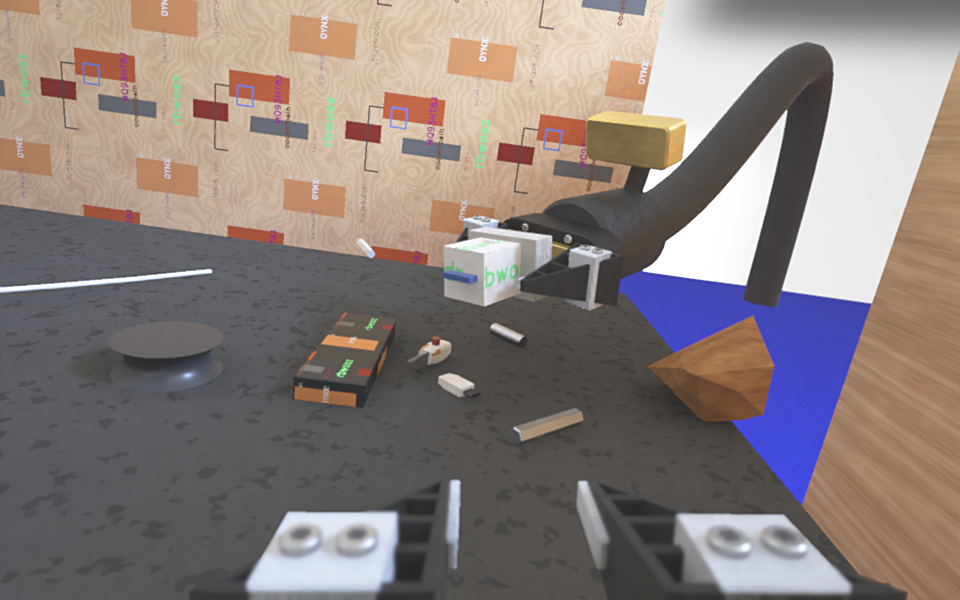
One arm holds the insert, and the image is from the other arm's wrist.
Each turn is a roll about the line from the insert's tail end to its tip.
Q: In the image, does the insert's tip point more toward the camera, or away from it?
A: toward
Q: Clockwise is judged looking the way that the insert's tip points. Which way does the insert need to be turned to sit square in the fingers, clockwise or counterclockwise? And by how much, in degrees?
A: counterclockwise, 6°
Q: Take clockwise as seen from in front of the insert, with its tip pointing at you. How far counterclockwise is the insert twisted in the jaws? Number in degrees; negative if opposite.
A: 6
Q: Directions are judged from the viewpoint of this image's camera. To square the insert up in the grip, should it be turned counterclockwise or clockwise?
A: clockwise
